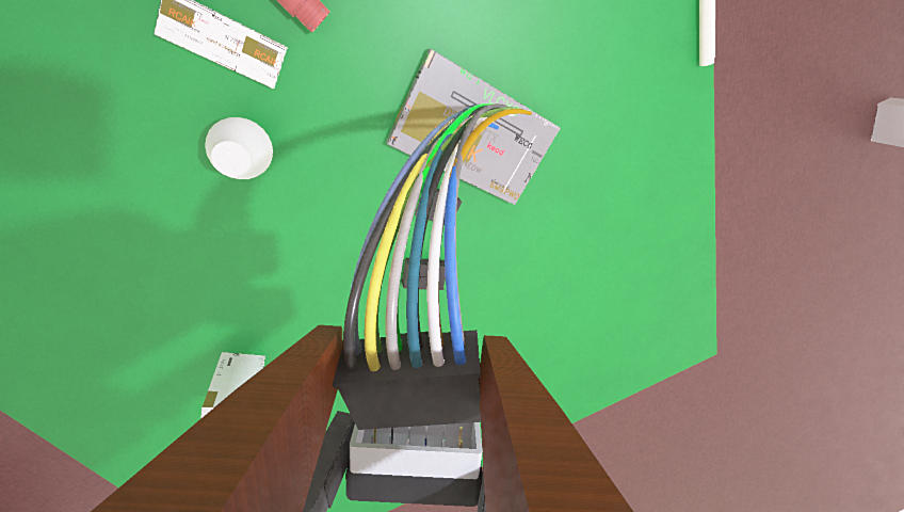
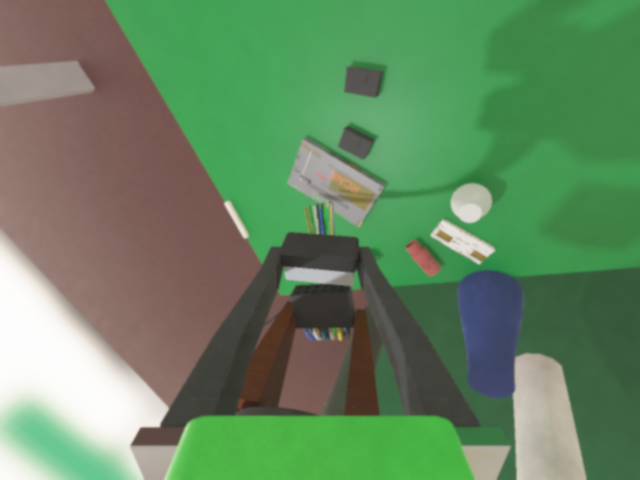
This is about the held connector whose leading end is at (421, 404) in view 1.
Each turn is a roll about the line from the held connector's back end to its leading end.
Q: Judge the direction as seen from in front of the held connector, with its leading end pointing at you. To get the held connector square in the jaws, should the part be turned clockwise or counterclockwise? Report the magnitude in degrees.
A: Counterclockwise, 2°
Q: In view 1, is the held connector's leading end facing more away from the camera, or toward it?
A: Away
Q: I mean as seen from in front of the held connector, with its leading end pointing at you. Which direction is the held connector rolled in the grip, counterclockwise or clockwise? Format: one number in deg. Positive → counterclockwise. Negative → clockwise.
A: -2
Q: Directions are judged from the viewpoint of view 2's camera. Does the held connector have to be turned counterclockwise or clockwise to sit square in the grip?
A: Counterclockwise
